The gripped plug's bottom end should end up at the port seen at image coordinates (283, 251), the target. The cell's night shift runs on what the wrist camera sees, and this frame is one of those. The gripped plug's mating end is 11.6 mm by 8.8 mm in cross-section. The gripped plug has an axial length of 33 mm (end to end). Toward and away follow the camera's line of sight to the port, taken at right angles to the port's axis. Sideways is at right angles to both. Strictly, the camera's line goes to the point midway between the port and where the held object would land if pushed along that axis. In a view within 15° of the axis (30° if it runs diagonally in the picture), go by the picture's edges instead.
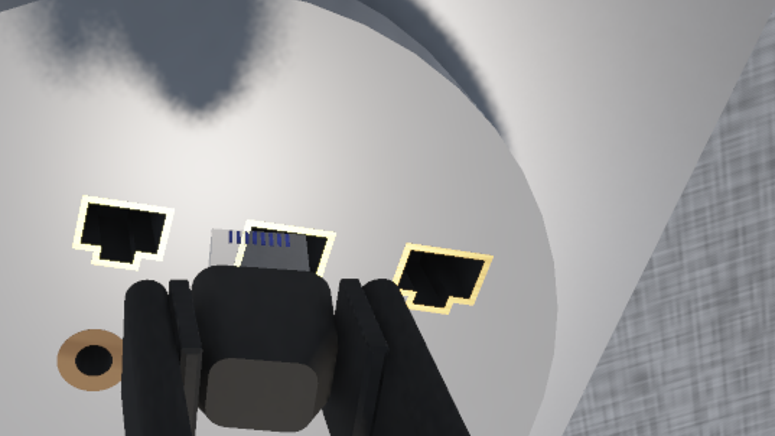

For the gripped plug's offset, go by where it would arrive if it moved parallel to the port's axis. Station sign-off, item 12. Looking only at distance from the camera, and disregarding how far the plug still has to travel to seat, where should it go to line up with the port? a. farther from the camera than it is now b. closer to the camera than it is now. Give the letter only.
a
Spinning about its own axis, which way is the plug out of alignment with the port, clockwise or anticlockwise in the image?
It's out anticlockwise.
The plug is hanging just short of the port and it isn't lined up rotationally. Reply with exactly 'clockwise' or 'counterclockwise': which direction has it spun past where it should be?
counterclockwise
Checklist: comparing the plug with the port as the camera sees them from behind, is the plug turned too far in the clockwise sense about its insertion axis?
No
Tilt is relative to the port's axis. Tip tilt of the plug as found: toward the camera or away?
As found, the tip is tilted 4° away from the camera.
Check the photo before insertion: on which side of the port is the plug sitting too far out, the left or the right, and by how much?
The left, 3.7 mm
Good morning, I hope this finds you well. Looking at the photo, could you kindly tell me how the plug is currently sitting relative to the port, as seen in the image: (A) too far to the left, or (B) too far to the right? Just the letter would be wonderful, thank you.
A
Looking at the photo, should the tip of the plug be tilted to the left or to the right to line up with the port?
To the left.
